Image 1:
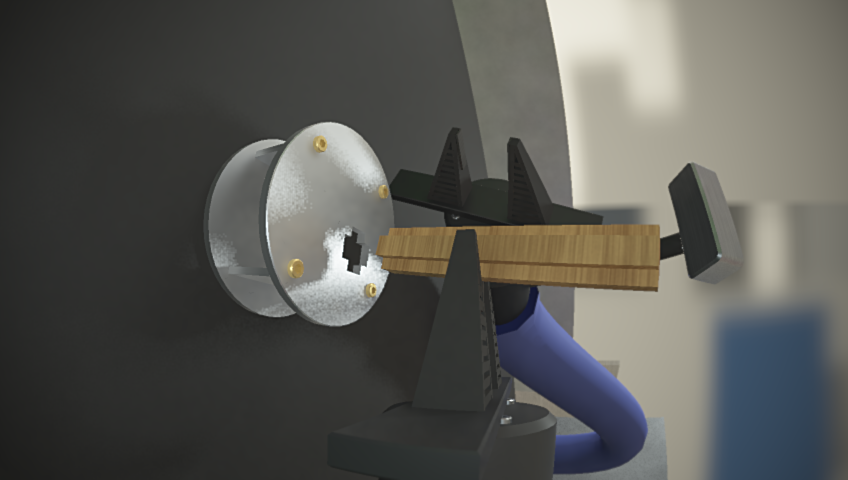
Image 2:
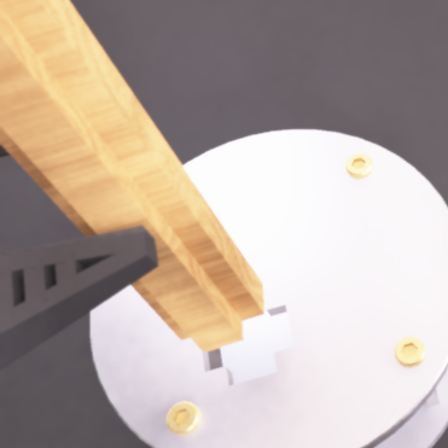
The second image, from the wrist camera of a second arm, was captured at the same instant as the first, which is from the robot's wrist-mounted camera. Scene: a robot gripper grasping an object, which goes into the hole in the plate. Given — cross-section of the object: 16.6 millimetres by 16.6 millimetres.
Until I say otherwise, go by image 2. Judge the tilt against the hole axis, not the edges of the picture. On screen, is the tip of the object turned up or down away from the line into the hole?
down
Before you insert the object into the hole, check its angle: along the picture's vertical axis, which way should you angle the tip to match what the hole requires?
Up
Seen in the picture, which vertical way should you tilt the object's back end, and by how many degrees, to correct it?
Down, 12°
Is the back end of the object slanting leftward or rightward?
It slants leftward.
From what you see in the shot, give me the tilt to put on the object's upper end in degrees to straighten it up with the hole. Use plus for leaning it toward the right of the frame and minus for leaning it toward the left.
9°
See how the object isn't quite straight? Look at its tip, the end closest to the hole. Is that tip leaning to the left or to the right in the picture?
Right
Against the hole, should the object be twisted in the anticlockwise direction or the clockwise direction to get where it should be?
anticlockwise
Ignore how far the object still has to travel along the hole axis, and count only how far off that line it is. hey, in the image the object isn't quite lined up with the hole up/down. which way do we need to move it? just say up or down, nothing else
up
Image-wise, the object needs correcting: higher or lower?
Higher
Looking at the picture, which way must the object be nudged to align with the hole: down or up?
Up
